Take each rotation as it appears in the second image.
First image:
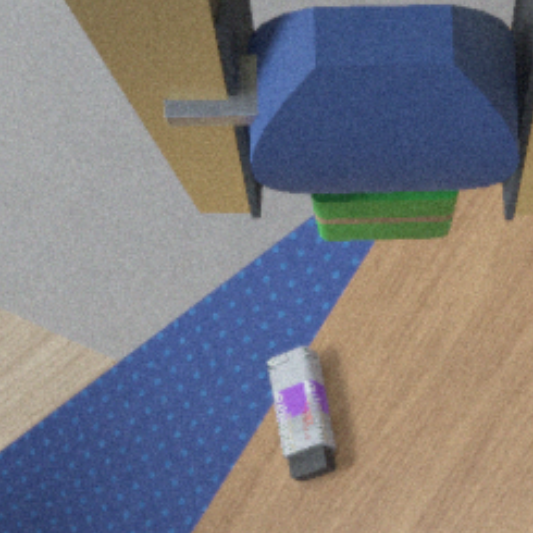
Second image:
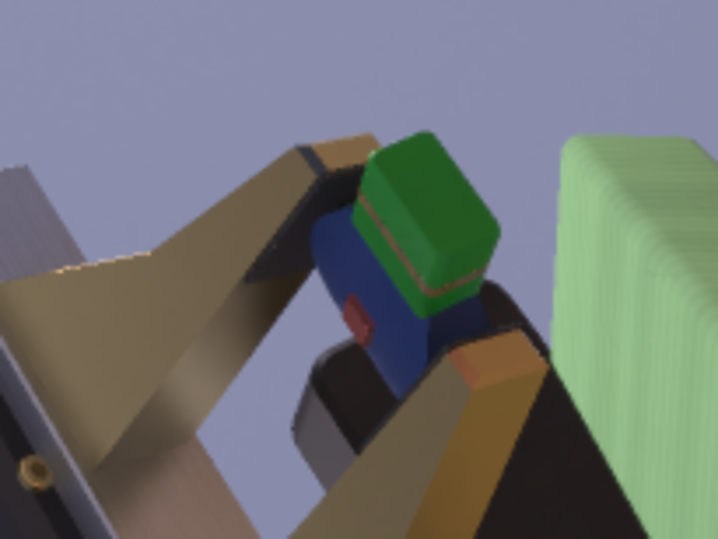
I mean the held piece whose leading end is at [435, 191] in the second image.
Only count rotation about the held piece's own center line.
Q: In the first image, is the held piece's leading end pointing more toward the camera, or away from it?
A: Away
